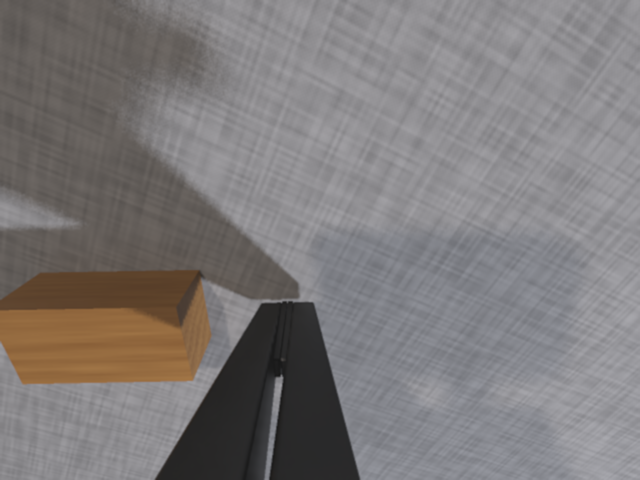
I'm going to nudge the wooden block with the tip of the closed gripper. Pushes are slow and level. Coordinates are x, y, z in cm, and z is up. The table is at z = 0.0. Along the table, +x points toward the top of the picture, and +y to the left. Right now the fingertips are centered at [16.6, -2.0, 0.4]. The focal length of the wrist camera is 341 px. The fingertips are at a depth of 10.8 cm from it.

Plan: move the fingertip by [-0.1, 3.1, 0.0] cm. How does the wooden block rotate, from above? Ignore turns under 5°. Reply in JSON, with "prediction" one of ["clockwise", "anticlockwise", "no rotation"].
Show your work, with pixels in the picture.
The push goes from [288, 308] to [190, 310].
In the picture, it goes mostly left.
The center of mass is at [114, 325]. Projected to the push's height, it's at [123, 313].
The push's line passes through the center of mass.
Pushing left, through the center of mass, slides it with almost no turn.
Answer: {"prediction": "no rotation"}

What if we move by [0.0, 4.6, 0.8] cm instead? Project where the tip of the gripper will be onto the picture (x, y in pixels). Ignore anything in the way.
[130, 324]
